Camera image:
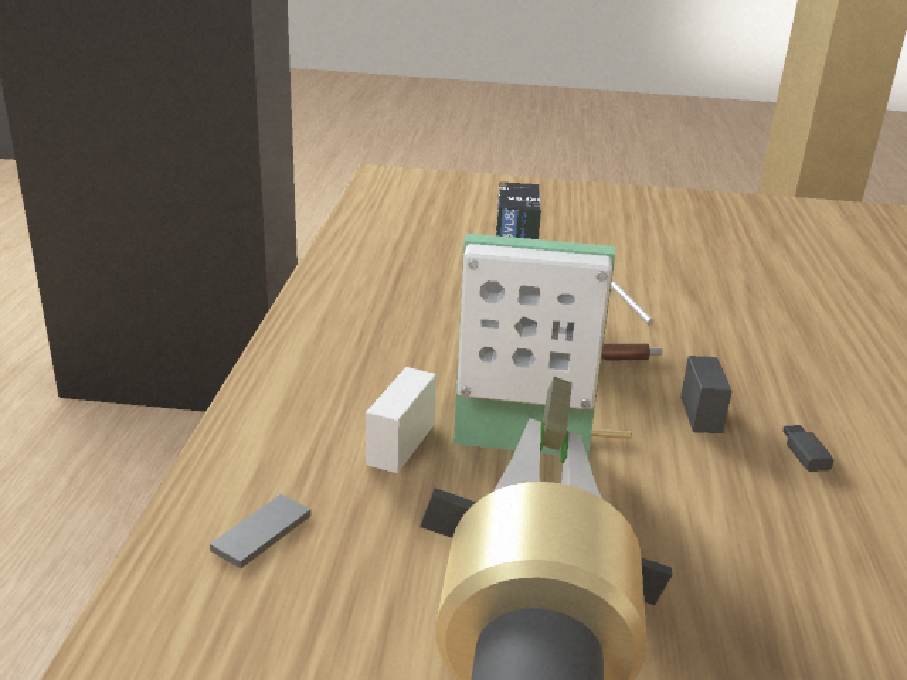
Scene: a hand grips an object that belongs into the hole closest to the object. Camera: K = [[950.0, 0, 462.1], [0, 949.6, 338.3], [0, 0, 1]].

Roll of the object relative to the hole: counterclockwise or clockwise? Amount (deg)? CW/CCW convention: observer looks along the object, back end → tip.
clockwise, 15°
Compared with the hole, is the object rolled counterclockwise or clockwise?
clockwise
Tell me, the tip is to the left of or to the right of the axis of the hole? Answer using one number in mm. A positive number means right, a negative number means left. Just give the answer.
0.9
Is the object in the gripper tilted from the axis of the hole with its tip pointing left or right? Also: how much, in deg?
right, 2°
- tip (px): (559, 387)
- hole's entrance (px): (559, 361)
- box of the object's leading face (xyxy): [547, 376, 572, 398]
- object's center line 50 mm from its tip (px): (552, 437)
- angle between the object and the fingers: 2°
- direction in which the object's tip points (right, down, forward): [0.16, -0.46, 0.87]
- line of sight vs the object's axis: 31°
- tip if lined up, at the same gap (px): (557, 386)
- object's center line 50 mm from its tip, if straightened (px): (556, 438)
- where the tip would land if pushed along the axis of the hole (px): (561, 362)
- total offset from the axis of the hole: 0.9 mm
